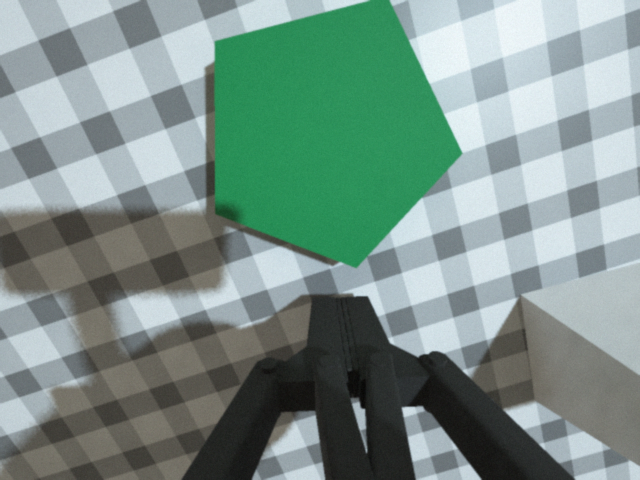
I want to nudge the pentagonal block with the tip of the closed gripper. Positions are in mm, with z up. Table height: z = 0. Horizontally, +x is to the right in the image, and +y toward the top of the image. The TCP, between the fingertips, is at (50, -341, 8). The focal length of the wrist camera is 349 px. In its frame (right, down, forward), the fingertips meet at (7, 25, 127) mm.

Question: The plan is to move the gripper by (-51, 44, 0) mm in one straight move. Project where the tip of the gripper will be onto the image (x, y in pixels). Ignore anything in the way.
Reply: (185, 188)

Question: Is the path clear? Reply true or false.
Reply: false
